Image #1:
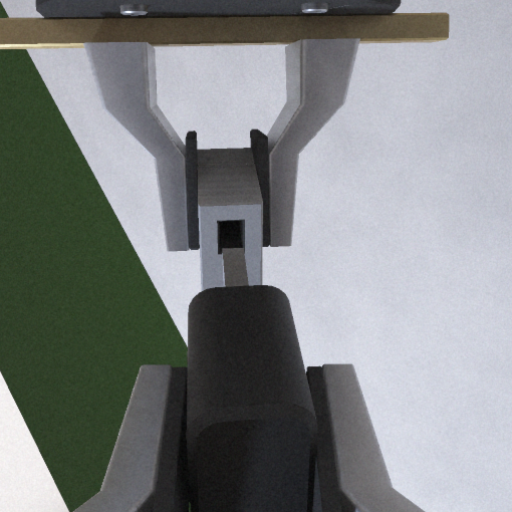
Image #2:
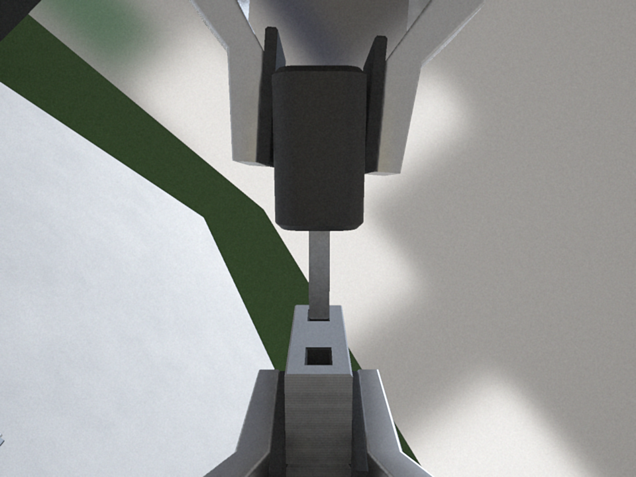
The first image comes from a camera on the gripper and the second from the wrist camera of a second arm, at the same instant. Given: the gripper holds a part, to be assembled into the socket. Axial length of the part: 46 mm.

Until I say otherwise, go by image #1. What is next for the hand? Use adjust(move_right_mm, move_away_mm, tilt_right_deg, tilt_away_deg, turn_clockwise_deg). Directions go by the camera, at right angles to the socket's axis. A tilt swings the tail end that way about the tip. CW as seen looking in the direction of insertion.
adjust(0.1, 0.0, 0, 0, 0)
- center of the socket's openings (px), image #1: [231, 282]
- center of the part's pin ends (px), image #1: [233, 309]
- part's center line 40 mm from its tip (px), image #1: [249, 480]
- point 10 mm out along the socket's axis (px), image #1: [234, 311]
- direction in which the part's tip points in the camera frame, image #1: [-0.10, -0.40, 0.91]
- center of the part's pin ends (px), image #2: [319, 295]
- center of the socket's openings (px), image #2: [318, 333]
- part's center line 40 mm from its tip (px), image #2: [319, 112]
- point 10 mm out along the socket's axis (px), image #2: [318, 292]
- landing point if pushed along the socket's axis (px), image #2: [319, 333]
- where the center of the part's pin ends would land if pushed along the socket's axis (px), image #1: [231, 283]
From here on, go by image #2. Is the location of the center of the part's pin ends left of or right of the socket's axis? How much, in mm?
right, 0.1 mm
